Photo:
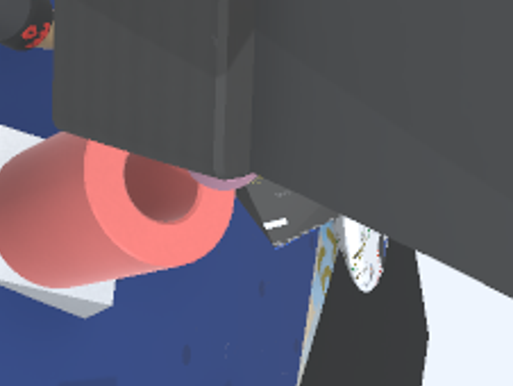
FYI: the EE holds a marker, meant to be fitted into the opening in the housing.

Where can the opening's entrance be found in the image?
(164, 178)
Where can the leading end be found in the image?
(223, 150)
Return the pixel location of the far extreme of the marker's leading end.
(254, 134)
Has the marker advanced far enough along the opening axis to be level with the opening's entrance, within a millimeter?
No
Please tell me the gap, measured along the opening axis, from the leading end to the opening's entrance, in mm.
14.0
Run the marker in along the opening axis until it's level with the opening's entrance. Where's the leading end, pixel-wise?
(173, 169)
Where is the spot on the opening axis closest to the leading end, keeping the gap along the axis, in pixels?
(214, 159)
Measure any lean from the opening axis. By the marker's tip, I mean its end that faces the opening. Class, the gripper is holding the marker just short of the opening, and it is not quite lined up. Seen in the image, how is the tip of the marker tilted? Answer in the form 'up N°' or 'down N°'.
down 11°
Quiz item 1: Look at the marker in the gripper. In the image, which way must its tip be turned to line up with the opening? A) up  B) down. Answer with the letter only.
A
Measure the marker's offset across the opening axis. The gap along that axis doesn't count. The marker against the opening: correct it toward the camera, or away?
toward the camera
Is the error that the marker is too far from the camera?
Yes
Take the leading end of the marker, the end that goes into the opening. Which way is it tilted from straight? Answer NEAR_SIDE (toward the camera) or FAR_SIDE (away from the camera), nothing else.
FAR_SIDE
